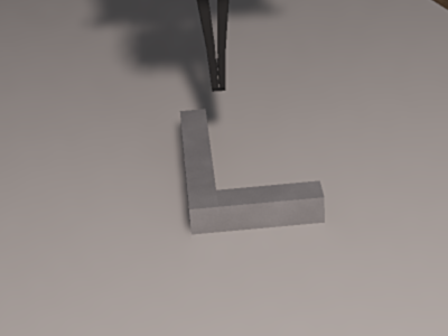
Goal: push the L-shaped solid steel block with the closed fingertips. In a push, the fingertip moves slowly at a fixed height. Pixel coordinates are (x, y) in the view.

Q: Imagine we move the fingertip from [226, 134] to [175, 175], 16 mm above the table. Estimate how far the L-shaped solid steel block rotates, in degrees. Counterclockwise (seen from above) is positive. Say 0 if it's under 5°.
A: 31
